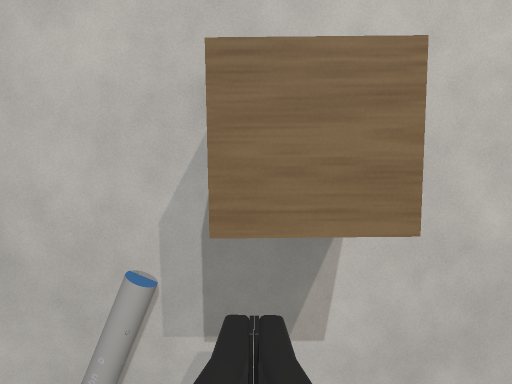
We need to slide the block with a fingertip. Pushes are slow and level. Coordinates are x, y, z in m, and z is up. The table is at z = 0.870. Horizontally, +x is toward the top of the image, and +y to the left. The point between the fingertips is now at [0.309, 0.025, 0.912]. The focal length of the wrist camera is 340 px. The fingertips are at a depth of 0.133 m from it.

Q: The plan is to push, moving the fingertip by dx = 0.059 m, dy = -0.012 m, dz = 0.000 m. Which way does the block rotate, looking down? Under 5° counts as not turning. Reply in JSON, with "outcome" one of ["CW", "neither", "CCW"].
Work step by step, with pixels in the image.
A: The push goes from [253, 339] to [286, 189].
In the image, it goes mostly up.
The center of mass is at [299, 144].
The push's line passes through the center of mass.
Pushing up, through the center of mass, slides it with almost no turn.
Answer: {"outcome": "neither"}
